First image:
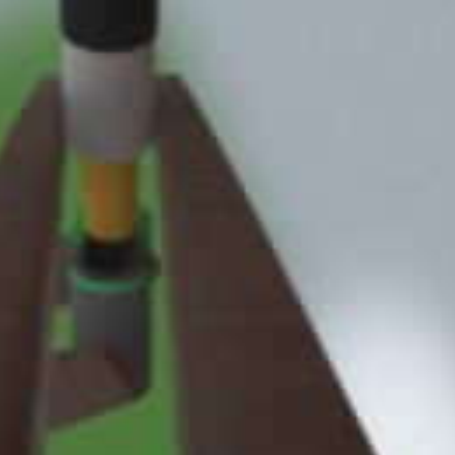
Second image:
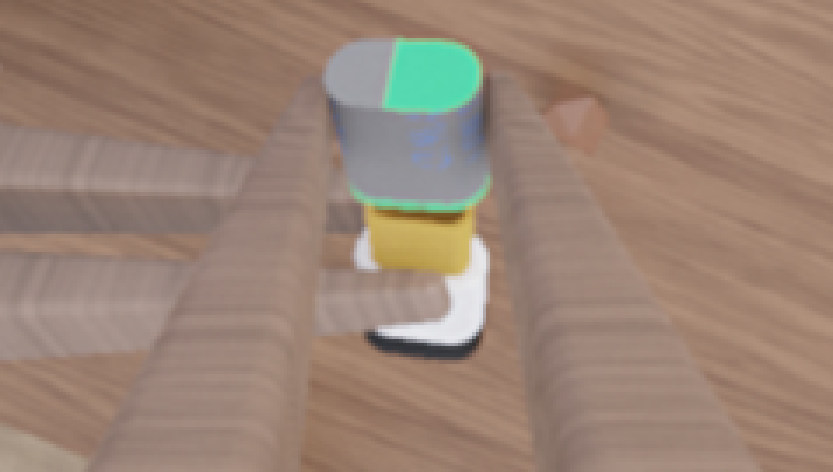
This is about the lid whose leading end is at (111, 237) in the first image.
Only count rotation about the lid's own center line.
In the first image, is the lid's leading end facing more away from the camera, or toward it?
Toward
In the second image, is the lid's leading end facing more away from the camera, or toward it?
Away
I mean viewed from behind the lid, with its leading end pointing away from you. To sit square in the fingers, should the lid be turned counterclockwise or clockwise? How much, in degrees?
Counterclockwise, 10 deg
